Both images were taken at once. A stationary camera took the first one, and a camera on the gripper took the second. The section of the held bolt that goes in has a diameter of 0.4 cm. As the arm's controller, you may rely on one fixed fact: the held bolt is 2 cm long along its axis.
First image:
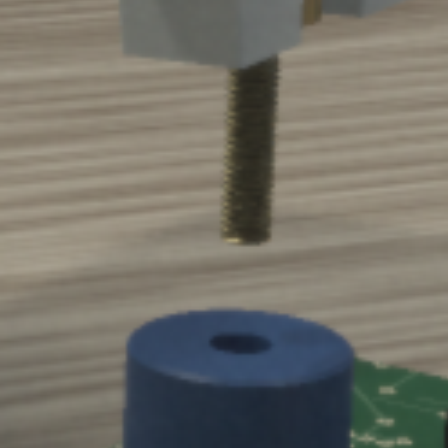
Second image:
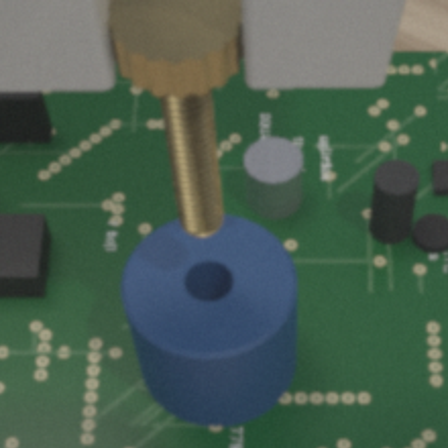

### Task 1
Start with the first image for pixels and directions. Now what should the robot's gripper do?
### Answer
It's lined up and straight, so push it straight in.
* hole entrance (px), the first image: (240, 343)
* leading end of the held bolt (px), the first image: (245, 238)
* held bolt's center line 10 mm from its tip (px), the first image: (251, 109)
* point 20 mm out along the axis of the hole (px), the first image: (252, 86)
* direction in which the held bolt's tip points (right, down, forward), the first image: [-0.04, 0.97, 0.22]
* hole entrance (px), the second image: (209, 281)
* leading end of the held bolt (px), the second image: (201, 220)
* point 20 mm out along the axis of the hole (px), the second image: (188, 110)
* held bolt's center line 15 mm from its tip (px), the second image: (183, 74)
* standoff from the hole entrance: 8.3 mm
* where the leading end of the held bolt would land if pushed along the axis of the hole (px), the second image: (208, 281)
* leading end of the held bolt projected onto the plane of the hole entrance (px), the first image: (240, 343)

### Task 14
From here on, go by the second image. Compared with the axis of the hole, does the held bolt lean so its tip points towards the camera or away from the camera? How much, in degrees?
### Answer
0 degrees
